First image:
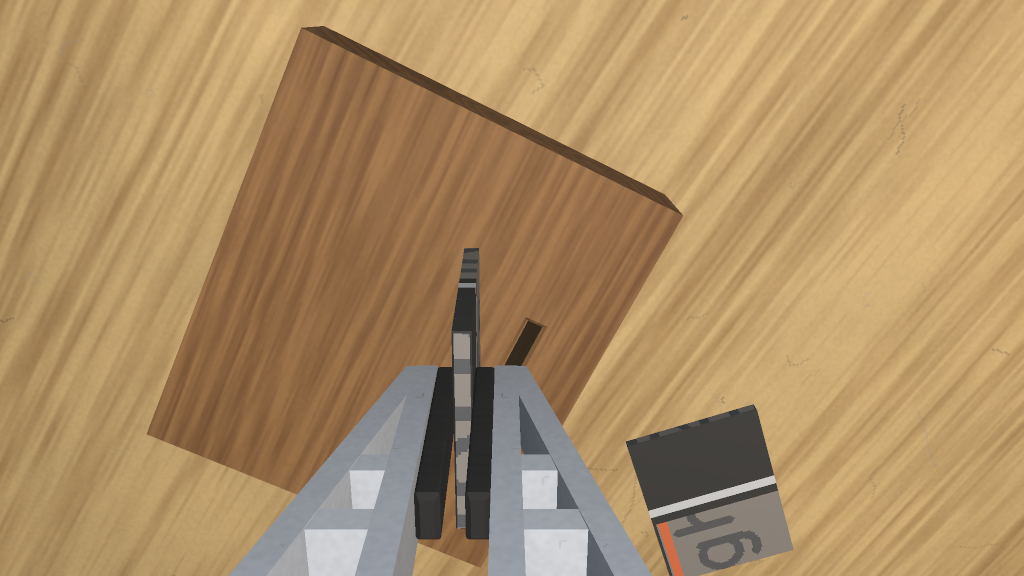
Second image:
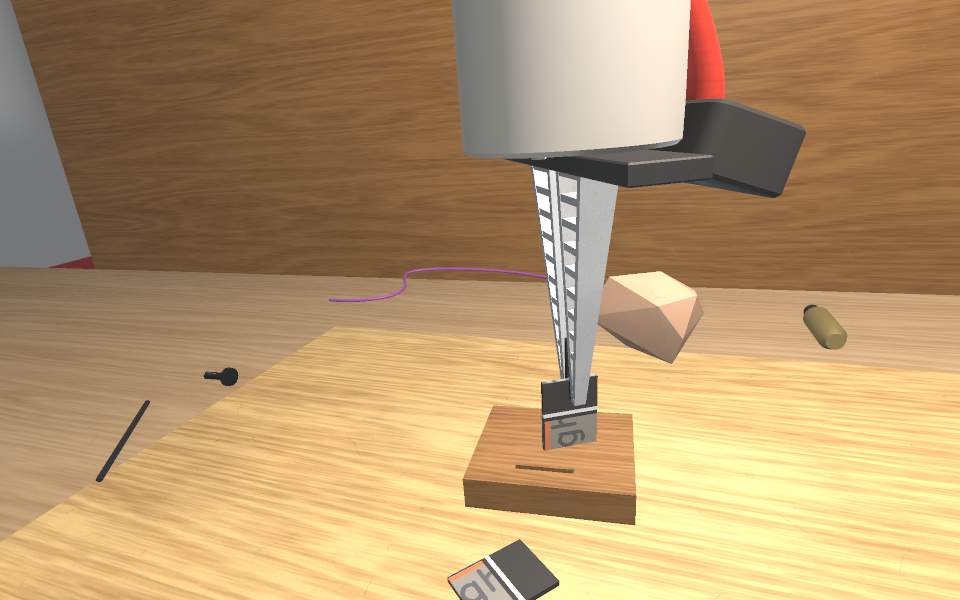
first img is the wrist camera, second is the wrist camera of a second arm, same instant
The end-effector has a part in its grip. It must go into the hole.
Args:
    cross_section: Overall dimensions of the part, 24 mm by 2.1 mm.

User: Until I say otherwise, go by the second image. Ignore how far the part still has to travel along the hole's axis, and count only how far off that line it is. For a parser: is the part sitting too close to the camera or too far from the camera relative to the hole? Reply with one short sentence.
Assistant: It is too far from the camera.
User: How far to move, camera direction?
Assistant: 8.0 mm toward the camera.
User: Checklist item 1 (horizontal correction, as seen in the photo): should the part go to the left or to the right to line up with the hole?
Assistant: Left
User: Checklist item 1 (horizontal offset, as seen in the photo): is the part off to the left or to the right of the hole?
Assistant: Right
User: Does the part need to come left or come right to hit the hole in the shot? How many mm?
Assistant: Left, 11.3 mm
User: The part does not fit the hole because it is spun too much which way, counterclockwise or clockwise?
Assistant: counterclockwise
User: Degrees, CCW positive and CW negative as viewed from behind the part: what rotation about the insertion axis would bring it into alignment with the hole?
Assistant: -26°
